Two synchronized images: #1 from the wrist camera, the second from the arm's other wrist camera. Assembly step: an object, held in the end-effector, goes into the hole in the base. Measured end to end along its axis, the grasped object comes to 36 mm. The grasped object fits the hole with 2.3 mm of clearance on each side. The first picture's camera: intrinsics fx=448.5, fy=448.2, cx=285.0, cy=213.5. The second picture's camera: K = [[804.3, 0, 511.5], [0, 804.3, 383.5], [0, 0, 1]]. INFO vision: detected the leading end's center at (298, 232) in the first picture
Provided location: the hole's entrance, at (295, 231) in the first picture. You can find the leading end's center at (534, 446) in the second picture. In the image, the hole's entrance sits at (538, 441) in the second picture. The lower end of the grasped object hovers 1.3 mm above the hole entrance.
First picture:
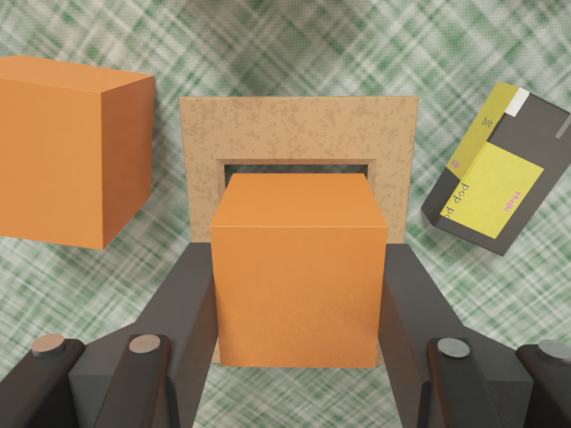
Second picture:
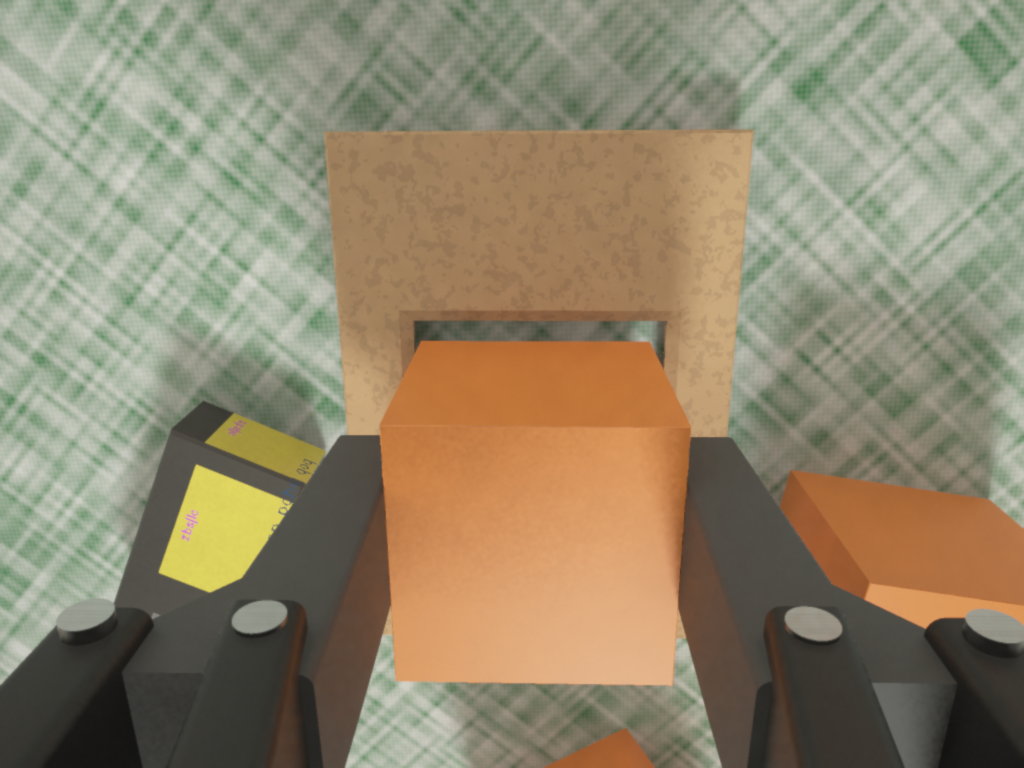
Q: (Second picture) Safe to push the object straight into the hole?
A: Yes. It's lined up and straight, so guide it straight in.
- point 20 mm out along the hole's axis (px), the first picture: (295, 264)
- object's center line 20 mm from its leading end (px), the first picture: (297, 265)
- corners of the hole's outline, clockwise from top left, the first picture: (223, 165), (369, 165), (360, 291), (230, 290)
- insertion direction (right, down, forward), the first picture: [0.03, -0.38, 0.92]
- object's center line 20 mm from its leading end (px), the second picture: (534, 501)
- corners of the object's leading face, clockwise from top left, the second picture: (421, 340), (649, 341), (639, 543), (429, 541)
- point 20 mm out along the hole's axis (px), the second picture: (539, 494)
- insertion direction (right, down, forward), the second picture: [0.03, -0.32, 0.95]
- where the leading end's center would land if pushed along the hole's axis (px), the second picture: (534, 443)
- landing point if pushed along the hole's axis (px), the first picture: (298, 230)
